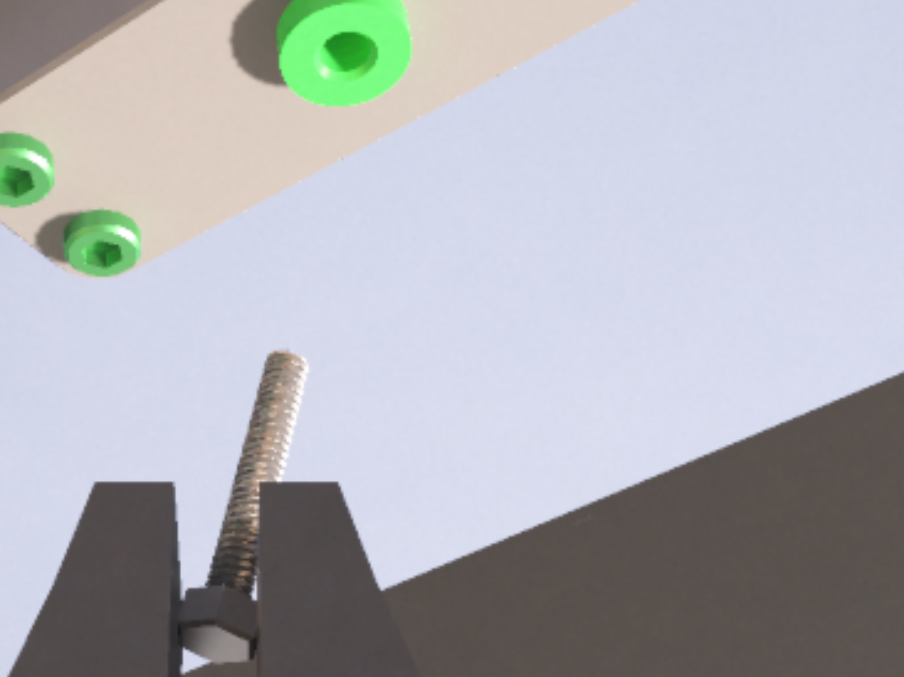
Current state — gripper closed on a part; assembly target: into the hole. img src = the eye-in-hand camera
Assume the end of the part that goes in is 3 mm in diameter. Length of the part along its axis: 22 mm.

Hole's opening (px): x=345, y=57
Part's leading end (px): x=287, y=363
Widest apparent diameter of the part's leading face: 45 px
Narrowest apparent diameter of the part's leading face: 28 px
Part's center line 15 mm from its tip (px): x=239, y=550
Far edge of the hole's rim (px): x=347, y=76
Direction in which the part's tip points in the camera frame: [0.21, -0.85, 0.48]
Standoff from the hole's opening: 21.3 mm
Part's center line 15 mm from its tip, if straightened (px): x=309, y=561
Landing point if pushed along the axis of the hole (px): x=261, y=123
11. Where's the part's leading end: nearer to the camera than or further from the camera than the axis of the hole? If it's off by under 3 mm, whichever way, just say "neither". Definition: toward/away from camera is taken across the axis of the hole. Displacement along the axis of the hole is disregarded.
Further
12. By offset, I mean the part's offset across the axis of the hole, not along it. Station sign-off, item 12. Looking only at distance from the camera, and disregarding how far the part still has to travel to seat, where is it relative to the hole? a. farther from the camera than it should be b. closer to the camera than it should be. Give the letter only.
a
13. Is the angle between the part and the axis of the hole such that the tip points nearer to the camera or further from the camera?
Further
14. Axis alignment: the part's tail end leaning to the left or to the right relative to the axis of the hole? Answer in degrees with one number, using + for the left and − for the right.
16
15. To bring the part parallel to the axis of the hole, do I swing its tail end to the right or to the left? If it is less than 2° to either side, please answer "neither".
Right
